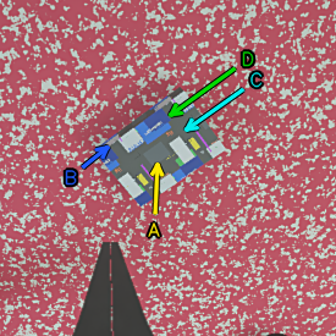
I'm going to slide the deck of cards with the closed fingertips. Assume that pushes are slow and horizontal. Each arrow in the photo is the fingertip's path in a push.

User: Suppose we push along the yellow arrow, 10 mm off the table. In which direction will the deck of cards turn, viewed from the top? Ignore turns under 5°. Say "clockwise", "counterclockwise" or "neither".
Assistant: clockwise
